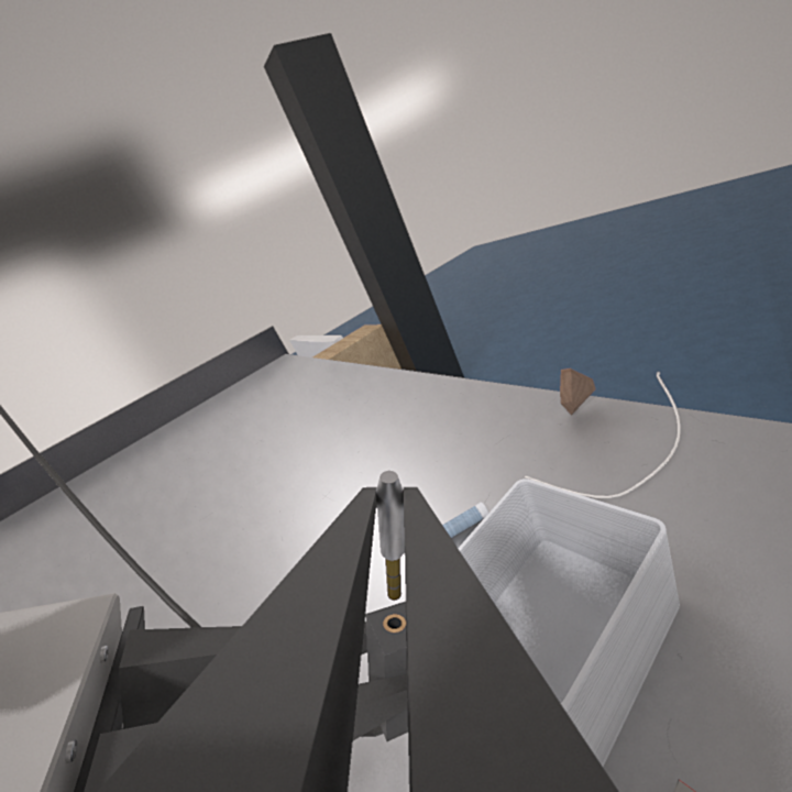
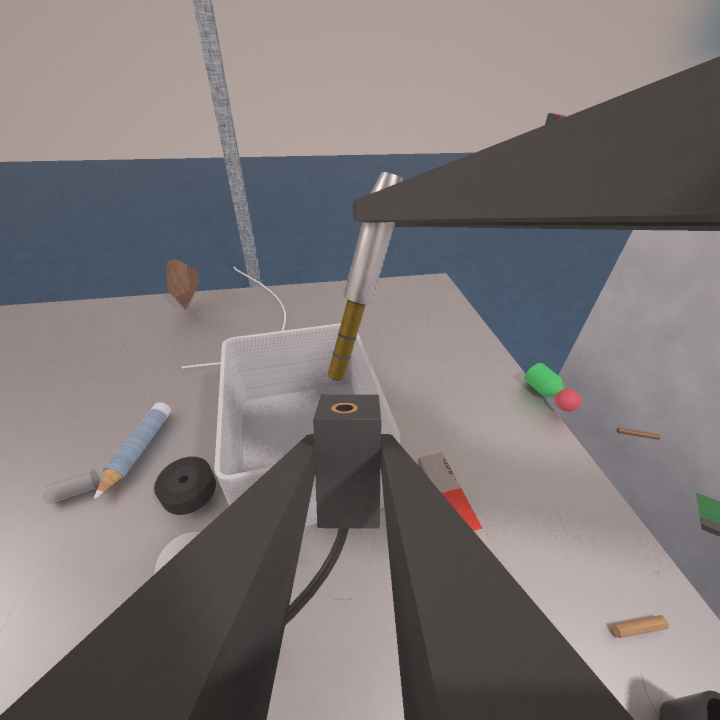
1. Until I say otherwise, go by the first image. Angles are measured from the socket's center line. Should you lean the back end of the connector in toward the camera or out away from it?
away
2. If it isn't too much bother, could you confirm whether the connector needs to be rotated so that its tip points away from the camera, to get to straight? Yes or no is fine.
No
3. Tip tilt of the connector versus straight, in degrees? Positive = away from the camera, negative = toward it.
+17.3°
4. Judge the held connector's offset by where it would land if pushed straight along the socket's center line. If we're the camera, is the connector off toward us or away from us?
away from us
